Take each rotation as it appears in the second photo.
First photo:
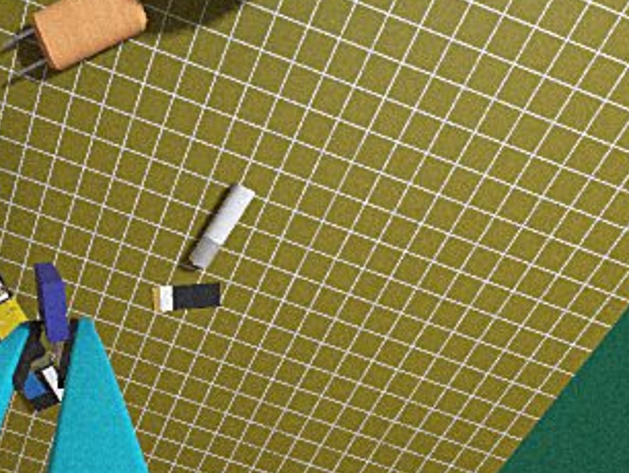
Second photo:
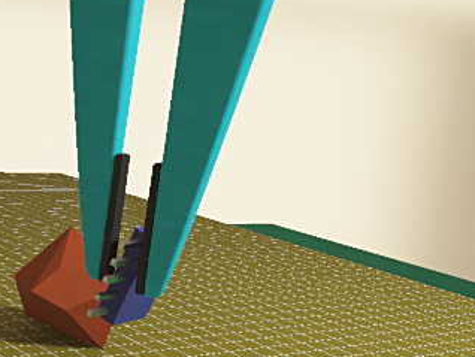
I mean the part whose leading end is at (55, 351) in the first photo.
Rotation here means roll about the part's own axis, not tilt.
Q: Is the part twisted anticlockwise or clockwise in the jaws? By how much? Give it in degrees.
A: Clockwise, 15 deg
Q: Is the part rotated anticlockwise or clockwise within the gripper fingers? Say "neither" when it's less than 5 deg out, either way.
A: Clockwise
